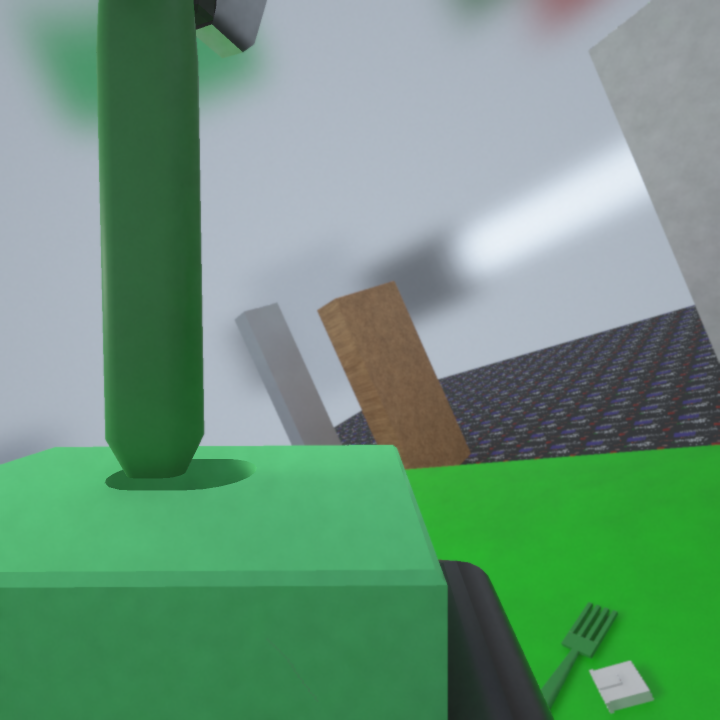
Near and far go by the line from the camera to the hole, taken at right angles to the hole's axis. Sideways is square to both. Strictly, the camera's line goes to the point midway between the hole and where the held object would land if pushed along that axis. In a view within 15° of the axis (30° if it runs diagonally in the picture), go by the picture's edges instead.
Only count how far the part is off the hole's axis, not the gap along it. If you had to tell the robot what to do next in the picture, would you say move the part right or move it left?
I'd say move it right.
